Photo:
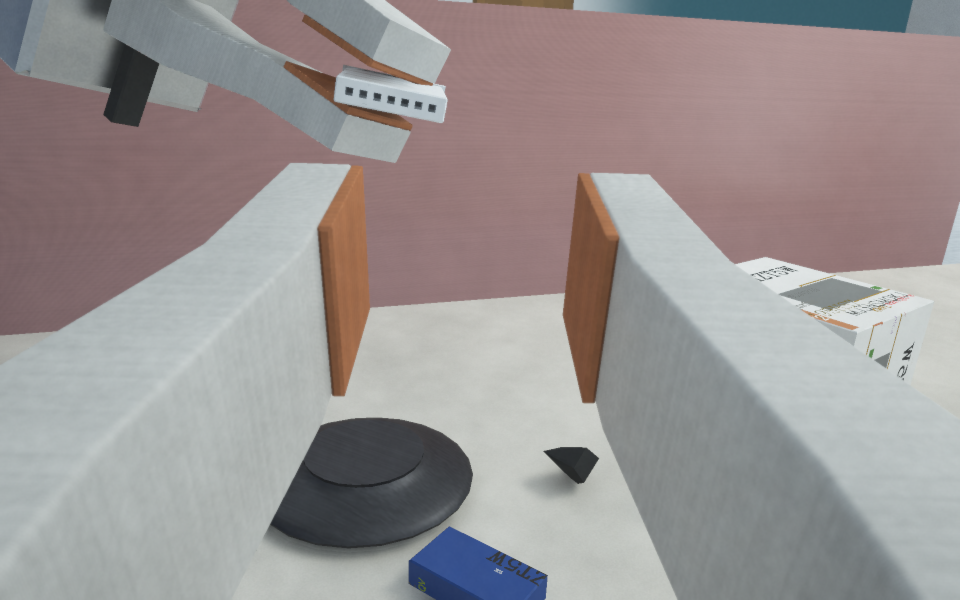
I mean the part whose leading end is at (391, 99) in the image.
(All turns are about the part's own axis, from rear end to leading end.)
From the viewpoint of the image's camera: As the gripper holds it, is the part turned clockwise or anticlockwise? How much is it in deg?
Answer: Anticlockwise, 16°

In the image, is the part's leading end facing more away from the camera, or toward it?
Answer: Toward

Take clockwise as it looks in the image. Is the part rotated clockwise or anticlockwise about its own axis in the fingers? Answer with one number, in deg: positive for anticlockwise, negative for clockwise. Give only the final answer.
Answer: 16
